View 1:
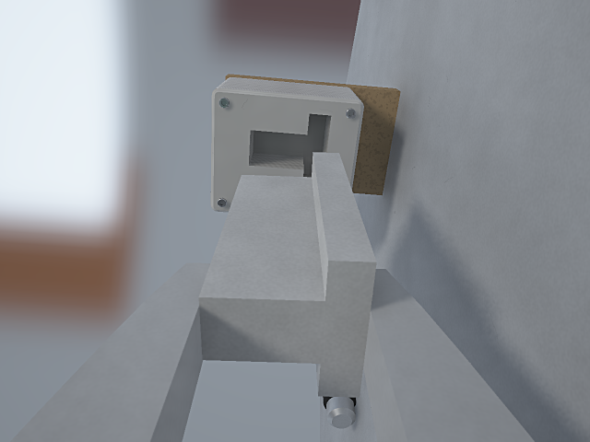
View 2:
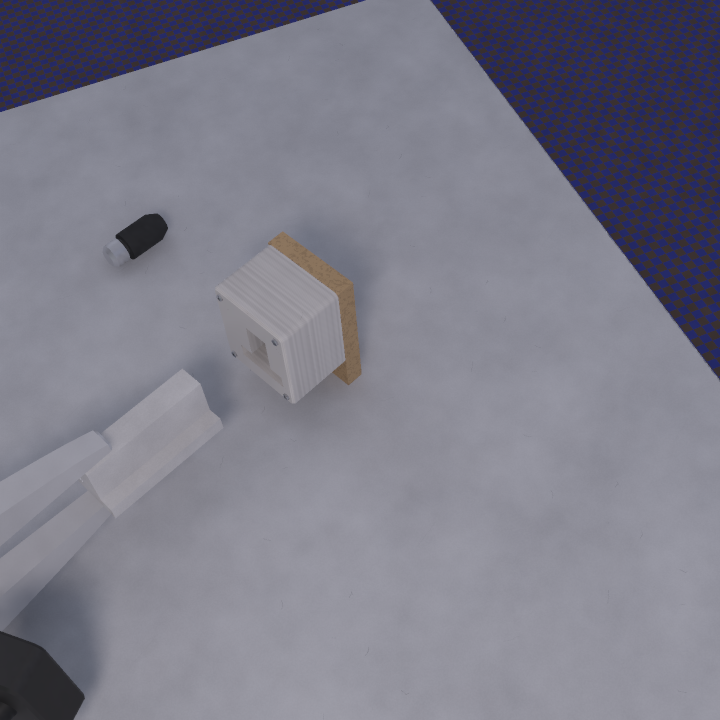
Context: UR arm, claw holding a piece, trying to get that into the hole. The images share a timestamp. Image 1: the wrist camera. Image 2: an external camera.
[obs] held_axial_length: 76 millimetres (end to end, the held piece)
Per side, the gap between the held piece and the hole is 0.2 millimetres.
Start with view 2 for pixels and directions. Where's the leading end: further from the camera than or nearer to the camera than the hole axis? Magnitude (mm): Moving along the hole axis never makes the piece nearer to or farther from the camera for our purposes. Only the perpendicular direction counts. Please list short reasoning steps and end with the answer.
View 2: leading end at (197, 394), hole at (259, 353)
View 1: leading end at (288, 197), hole at (288, 151)
Let g be the gap along the axis, d the offset away from view 2's camera, and s the offset downward in view 2
s ≈ -4.1 mm
In view 2 it looks 40.1 mm out along the axis: 0.95 g + 0.31 d = 40.1
In view 1 it looks 1.0 mm across the axis (right is positive): 0.83 d + 0.56 s = 1.0
Solving: g = 40.9 mm, d = 4.0 mm
Final answer: 4.0 mm further

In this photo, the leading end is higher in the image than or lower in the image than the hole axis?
higher

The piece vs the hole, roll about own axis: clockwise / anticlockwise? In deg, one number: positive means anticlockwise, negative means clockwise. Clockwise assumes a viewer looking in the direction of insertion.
3
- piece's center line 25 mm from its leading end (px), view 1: (287, 226)
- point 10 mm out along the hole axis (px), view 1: (287, 157)
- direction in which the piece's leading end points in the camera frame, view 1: [0.00, -0.40, 0.92]
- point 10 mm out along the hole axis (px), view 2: (246, 364)
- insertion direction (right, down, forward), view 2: [0.70, -0.60, 0.38]
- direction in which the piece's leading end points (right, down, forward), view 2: [0.70, -0.60, 0.38]
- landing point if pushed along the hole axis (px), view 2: (252, 349)
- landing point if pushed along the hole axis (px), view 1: (289, 163)

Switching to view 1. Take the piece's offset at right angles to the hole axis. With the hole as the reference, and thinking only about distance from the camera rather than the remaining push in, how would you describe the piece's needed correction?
Closer to the camera

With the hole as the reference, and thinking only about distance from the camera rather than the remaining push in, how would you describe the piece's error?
Further from the camera than the target
